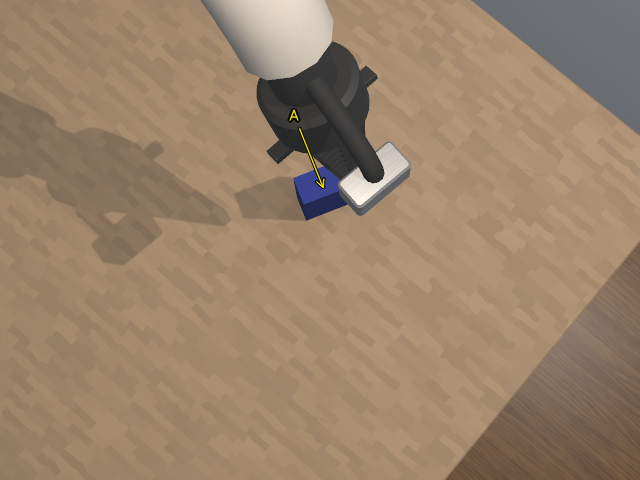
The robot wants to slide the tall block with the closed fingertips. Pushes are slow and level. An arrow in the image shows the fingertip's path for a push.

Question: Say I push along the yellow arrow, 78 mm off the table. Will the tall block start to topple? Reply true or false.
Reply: true
